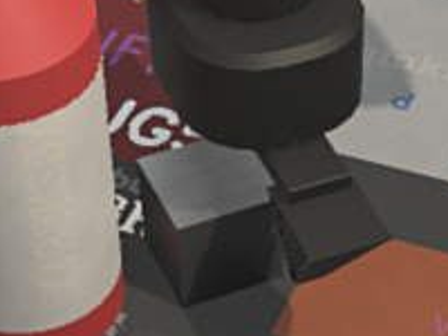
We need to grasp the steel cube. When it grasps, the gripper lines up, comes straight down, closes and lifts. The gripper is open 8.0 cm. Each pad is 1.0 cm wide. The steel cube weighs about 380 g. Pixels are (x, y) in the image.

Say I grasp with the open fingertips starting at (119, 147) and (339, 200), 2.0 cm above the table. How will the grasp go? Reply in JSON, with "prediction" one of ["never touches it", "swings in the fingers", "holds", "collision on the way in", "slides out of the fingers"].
{"prediction": "slides out of the fingers"}
